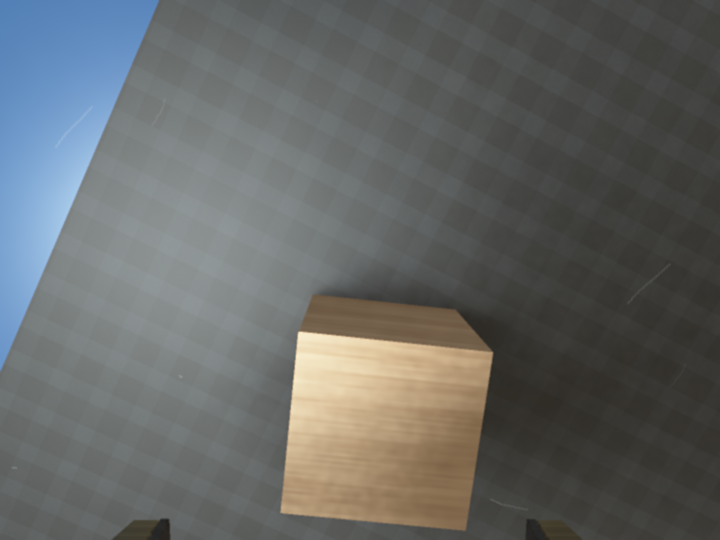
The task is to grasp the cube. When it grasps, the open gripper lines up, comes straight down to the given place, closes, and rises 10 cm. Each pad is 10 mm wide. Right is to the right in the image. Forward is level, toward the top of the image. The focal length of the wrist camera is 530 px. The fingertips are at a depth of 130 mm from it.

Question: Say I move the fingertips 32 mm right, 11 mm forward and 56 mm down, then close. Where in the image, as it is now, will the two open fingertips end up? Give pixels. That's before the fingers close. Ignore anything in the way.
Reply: [317, 403] and [566, 404]

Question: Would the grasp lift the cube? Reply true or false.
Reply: false

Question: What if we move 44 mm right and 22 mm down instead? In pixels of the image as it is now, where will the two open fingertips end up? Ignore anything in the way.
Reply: [352, 486] and [653, 486]

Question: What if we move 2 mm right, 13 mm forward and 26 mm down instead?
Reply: [207, 438] and [506, 438]

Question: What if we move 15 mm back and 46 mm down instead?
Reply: [220, 490] and [478, 490]
